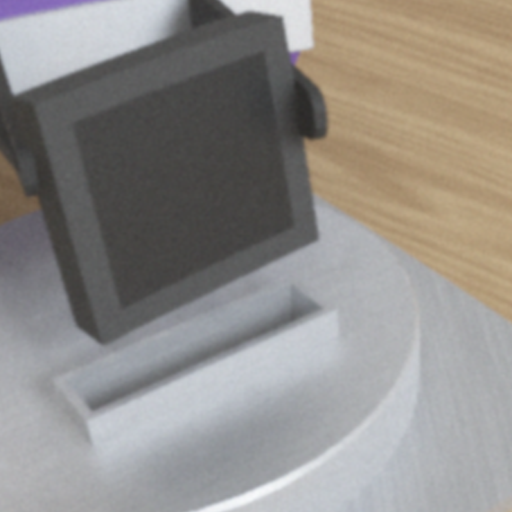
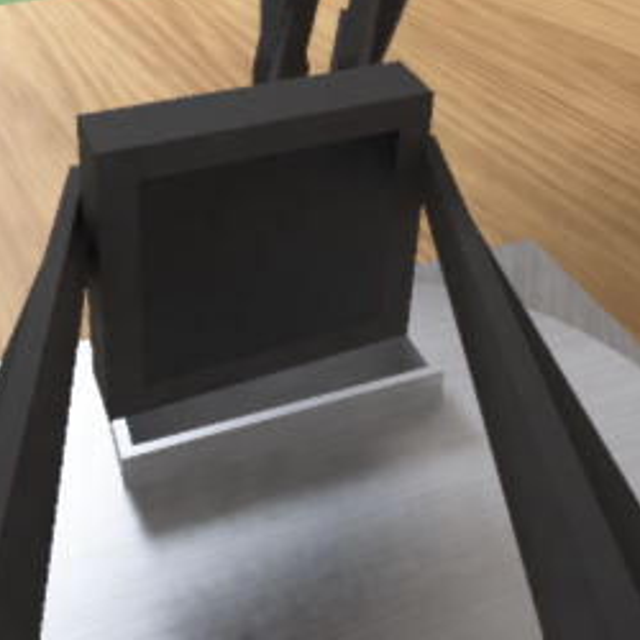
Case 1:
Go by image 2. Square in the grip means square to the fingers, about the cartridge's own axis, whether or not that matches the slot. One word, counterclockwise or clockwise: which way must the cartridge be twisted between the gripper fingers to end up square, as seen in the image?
clockwise
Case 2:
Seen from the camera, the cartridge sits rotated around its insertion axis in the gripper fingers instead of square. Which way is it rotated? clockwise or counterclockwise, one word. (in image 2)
counterclockwise
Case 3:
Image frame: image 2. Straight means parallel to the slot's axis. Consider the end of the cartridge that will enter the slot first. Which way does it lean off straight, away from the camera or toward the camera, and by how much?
Away from the camera, 6°
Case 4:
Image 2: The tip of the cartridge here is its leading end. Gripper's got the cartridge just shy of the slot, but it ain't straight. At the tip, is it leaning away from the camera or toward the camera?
Away
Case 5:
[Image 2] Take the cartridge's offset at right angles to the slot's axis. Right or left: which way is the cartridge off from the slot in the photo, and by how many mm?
Left, 3 mm
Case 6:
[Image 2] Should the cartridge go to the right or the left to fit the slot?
It should go to the right.
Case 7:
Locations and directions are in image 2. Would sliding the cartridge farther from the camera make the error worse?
No
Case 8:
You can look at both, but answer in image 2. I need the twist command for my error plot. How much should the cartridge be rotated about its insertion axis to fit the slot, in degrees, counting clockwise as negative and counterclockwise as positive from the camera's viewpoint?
-4°
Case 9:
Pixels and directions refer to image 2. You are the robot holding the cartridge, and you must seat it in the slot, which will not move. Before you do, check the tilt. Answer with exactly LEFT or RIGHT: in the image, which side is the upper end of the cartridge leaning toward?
RIGHT
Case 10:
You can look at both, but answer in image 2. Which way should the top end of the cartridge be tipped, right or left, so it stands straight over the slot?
It should be tipped left.
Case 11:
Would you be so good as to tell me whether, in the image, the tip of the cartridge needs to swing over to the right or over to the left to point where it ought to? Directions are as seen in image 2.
It needs to swing 3° over to the right.
